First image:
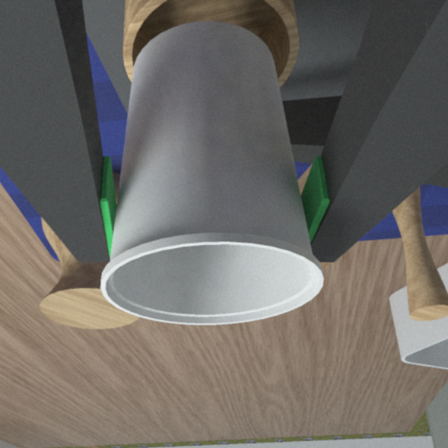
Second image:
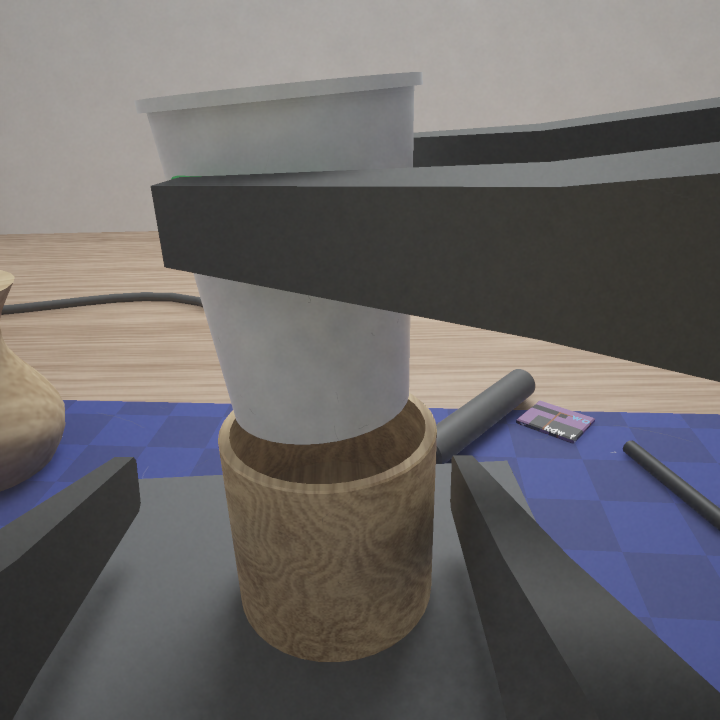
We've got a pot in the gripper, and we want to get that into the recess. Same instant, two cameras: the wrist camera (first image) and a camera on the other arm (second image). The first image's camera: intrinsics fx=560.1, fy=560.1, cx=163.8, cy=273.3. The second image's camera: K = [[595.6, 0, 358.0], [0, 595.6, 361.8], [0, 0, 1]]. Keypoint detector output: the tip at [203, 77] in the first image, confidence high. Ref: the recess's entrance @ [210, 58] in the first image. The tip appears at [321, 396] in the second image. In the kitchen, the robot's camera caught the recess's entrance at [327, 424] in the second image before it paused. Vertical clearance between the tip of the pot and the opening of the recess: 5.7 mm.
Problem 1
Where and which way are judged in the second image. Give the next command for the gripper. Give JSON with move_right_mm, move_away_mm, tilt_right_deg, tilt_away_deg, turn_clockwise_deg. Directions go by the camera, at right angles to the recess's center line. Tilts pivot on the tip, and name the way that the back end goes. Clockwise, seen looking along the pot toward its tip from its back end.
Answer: {"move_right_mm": 1.0, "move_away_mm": -2.5, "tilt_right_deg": 4, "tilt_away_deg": -1, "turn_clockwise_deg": 0}
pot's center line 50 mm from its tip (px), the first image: [208, 239]
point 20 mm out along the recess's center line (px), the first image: [213, 112]
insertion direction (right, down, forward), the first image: [0.00, -0.89, 0.46]
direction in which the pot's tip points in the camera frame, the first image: [0.00, -0.92, 0.40]
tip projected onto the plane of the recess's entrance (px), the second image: [323, 418]
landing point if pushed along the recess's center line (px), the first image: [202, 63]
